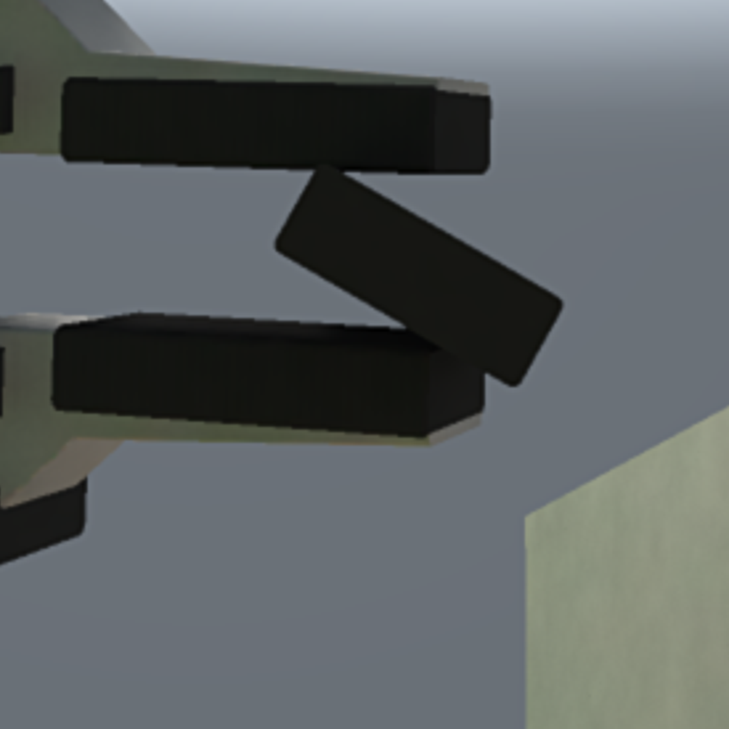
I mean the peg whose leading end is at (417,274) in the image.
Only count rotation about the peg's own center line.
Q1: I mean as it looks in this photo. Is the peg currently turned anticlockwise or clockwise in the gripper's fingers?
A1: clockwise
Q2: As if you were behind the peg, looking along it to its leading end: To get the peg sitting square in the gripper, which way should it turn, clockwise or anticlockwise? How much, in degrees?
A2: 28° clockwise
